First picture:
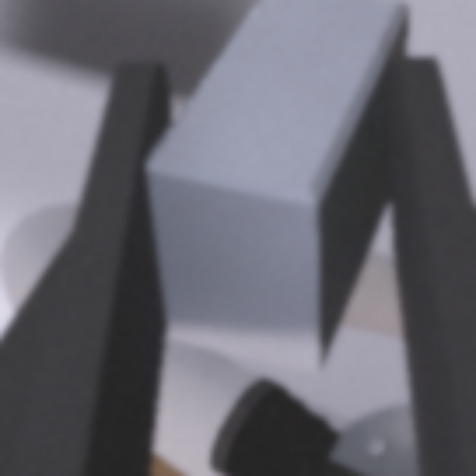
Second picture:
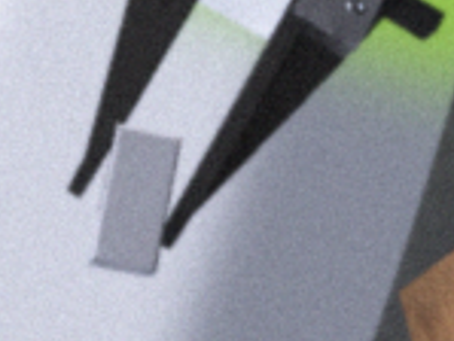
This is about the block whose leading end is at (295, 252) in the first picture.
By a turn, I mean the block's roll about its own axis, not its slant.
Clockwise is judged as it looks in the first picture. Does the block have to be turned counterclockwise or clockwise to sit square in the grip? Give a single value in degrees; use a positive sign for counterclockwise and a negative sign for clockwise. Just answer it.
19
